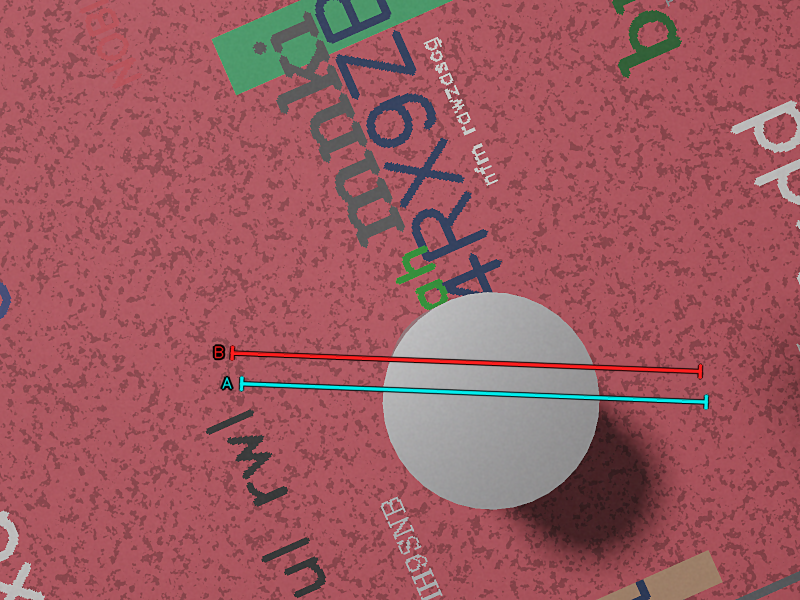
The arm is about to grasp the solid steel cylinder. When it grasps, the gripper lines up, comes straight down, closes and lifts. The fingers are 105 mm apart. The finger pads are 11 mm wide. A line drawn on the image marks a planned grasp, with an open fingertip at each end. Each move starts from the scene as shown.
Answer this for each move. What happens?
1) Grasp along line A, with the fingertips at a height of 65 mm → It's held firmly, and lifts cleanly.
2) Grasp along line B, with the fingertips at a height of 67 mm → It's held firmly, and lifts cleanly.
